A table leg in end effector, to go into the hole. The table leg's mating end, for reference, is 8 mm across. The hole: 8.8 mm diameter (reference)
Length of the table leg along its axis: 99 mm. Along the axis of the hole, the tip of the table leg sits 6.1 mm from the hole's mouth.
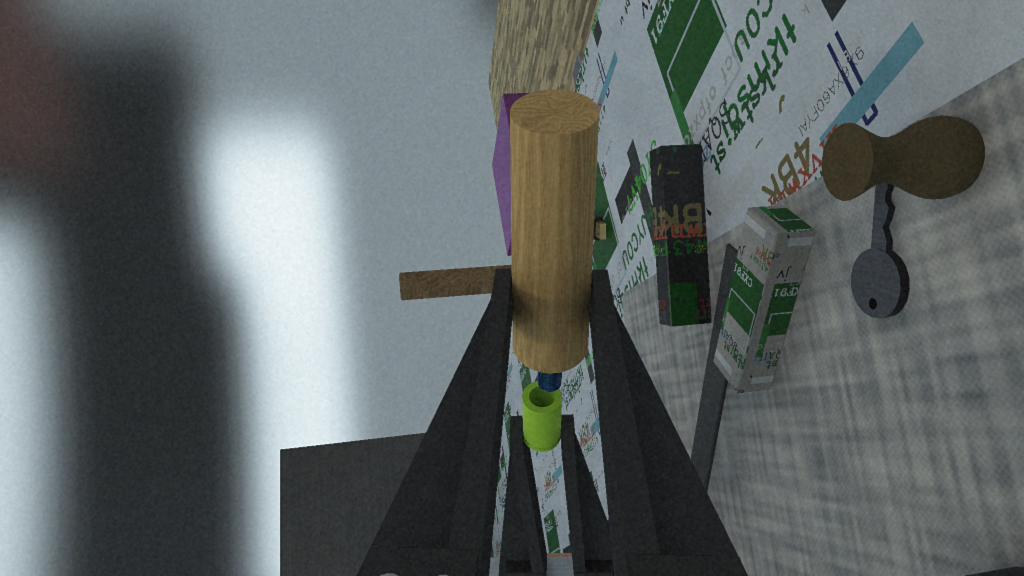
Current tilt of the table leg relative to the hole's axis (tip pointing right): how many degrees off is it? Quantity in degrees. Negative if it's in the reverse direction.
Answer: 0
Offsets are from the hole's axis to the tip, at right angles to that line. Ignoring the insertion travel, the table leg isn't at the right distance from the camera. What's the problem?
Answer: It's too far from the camera.
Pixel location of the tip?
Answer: (549, 383)
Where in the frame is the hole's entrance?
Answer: (542, 396)
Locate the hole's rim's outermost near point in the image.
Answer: (541, 407)
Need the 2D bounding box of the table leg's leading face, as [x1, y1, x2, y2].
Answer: [538, 374, 561, 392]
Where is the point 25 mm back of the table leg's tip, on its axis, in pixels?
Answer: (550, 332)
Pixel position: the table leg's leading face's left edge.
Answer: (537, 383)
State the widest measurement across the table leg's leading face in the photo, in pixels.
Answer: 23
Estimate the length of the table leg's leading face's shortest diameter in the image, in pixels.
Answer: 18
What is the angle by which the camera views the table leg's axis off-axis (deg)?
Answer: 38
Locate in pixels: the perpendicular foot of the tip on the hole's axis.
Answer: (542, 385)
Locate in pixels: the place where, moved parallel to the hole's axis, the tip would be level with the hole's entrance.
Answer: (549, 394)
